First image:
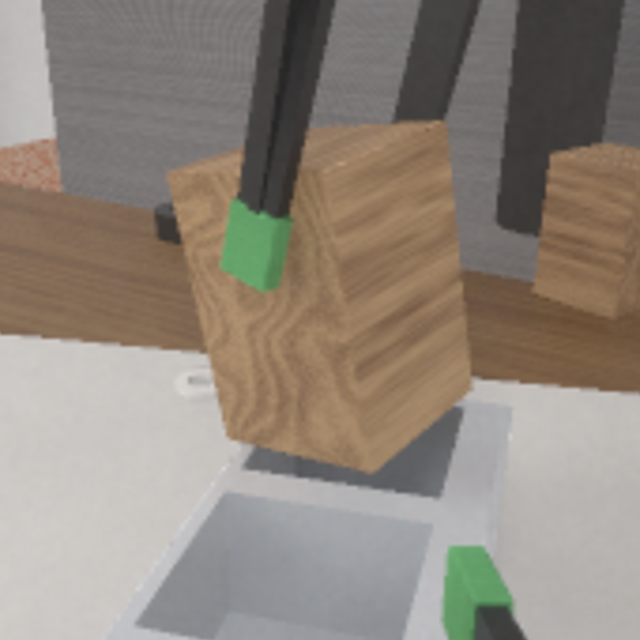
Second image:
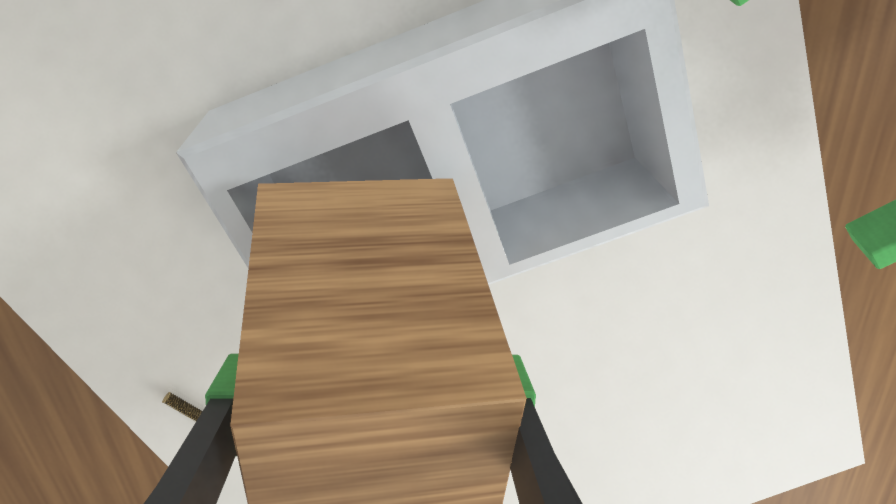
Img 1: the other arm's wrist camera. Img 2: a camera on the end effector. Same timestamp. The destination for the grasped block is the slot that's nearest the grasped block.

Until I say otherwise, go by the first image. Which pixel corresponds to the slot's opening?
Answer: (360, 436)
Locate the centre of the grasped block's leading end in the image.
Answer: (350, 415)
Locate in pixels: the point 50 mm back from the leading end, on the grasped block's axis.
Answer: (322, 240)
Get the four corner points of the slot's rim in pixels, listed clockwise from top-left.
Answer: (296, 386), (465, 408), (440, 499), (240, 468)
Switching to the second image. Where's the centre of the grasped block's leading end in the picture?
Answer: (359, 255)
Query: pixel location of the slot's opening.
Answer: (357, 236)
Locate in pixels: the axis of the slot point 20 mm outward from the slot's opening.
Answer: (354, 272)
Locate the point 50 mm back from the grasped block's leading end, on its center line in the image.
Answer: (373, 396)
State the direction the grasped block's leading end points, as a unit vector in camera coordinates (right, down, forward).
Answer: [-0.17, -0.61, 0.77]
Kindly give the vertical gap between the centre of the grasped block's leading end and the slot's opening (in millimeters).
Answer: 6.0 mm
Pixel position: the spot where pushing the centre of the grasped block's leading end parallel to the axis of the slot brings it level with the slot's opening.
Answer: (359, 245)
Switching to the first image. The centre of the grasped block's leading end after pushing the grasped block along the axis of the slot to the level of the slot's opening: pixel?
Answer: (350, 434)
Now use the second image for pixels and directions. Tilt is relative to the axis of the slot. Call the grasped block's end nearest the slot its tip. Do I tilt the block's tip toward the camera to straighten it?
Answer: No.
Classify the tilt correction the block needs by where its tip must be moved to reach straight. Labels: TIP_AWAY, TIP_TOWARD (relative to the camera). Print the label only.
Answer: TIP_AWAY
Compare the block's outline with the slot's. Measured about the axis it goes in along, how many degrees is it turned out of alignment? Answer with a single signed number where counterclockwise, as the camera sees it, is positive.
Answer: -23 degrees
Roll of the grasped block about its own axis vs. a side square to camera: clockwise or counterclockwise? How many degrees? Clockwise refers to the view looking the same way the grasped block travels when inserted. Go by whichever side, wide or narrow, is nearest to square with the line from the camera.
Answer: Clockwise, 4°
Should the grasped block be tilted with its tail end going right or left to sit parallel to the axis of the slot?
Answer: Left
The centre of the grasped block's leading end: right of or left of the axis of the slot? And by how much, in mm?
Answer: Right, 1.0 mm
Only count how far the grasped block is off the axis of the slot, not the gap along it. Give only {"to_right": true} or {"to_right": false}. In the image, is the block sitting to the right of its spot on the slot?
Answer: {"to_right": true}
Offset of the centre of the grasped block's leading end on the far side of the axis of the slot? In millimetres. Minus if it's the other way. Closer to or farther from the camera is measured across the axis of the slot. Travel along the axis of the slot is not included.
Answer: 2.9
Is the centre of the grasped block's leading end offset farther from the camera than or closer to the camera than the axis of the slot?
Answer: Farther
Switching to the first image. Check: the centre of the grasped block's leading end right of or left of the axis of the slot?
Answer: Left
